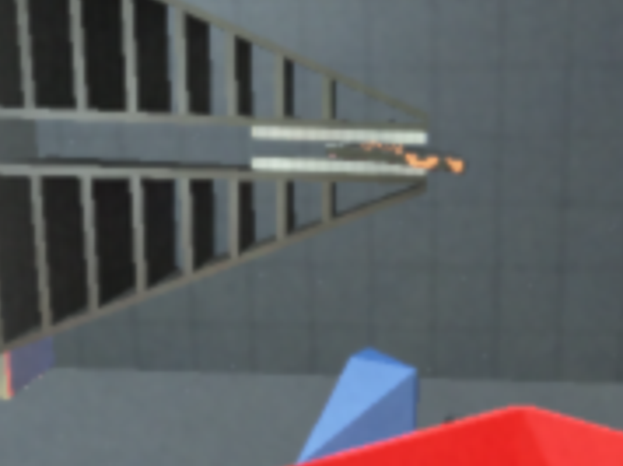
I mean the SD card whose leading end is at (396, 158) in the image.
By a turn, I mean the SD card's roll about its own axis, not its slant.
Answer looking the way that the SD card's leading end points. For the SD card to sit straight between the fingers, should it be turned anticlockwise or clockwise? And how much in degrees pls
clockwise, 5 deg
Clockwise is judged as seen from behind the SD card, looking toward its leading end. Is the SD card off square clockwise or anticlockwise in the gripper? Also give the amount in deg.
anticlockwise, 5 deg
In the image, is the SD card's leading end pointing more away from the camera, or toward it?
toward
